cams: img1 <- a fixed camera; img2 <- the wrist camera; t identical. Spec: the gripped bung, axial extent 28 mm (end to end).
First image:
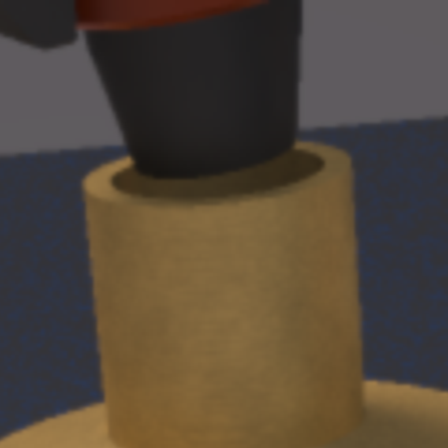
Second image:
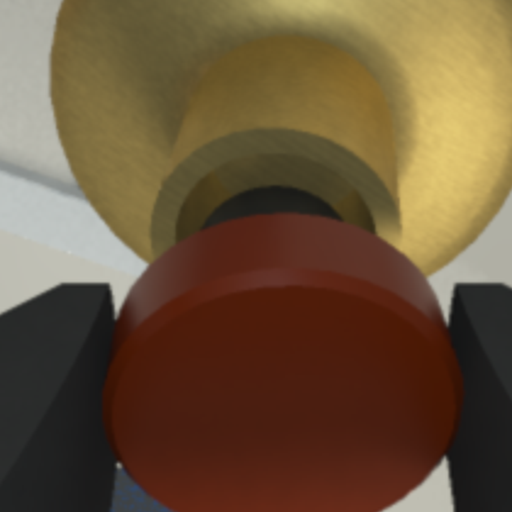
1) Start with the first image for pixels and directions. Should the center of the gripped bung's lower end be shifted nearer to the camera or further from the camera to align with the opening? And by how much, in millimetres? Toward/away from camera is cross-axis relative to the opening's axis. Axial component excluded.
0.1 mm nearer
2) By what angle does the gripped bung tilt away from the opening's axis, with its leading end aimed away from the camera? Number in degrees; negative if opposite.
2
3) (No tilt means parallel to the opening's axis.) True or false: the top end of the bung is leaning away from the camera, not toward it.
False
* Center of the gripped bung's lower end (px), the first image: [215, 152]
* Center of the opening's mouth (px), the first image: [217, 171]
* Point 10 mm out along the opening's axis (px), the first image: [209, 79]
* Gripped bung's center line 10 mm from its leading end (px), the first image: [200, 61]
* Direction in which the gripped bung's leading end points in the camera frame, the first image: [0.18, 0.85, 0.49]
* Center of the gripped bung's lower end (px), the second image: [273, 255]
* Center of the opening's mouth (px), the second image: [275, 246]
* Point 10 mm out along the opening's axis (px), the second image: [269, 295]
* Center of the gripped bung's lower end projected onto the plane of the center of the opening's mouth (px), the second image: [275, 246]
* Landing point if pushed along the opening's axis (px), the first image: [217, 171]
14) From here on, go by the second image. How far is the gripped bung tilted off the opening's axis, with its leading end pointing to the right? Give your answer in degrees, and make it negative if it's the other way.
-6
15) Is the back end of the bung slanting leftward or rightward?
It slants rightward.
